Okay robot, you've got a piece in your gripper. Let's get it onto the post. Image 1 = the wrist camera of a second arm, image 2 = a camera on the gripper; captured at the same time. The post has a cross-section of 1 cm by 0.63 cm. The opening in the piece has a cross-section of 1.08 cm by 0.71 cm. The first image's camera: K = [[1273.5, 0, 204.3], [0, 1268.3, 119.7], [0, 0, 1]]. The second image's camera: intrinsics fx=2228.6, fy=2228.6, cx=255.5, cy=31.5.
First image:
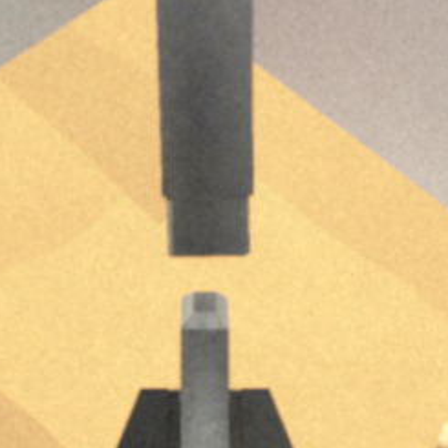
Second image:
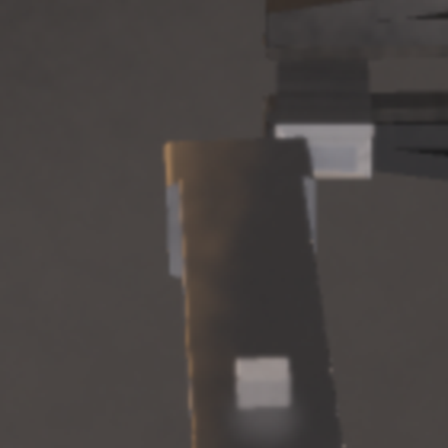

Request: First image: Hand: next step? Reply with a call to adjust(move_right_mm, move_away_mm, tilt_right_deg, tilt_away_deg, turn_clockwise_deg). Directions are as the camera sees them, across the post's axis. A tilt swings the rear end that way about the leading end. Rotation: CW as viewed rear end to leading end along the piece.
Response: adjust(-0.4, -8.8, 1, 4, 1)
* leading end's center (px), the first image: x=207, y=234
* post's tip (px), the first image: x=204, y=301
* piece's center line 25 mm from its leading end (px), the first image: x=204, y=59
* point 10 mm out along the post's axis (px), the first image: x=204, y=230
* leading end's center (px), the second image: x=237, y=183
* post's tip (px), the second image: x=324, y=158
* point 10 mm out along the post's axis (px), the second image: x=325, y=208
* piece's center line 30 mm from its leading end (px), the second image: x=254, y=358
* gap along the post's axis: 6.0 mm
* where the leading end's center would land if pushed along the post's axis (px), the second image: x=239, y=154
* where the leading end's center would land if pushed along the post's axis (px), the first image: x=207, y=275

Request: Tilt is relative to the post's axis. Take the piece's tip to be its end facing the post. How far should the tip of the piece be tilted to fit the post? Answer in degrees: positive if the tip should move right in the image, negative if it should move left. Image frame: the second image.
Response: +4°

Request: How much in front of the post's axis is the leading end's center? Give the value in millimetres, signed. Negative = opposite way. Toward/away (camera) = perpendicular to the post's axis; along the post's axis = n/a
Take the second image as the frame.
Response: 0.4

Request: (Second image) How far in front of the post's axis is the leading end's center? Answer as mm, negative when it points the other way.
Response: 0.4
